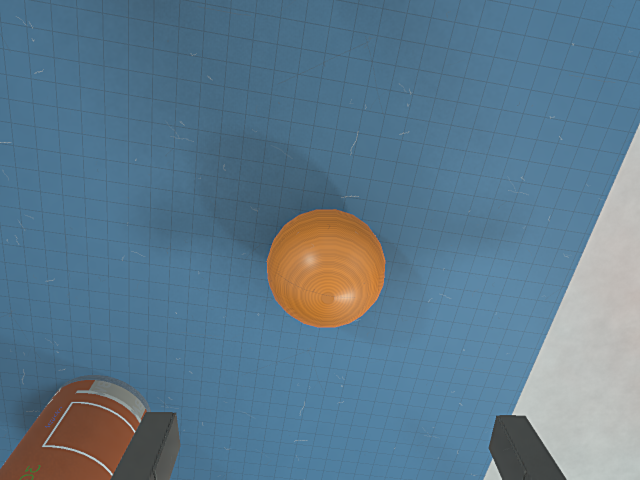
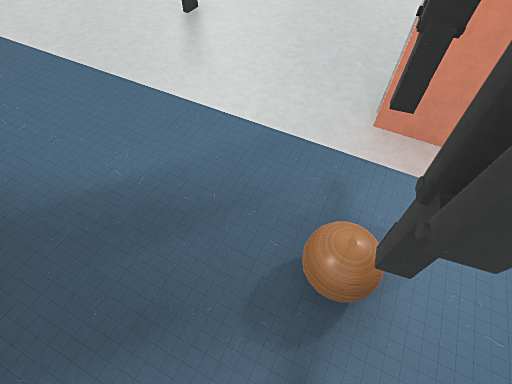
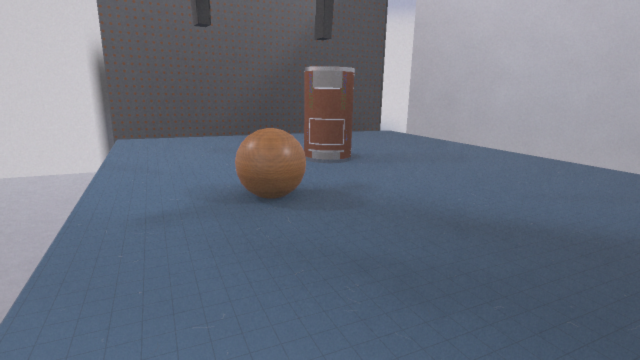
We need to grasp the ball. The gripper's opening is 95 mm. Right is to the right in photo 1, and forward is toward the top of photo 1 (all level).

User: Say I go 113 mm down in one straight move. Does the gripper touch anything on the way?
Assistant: No
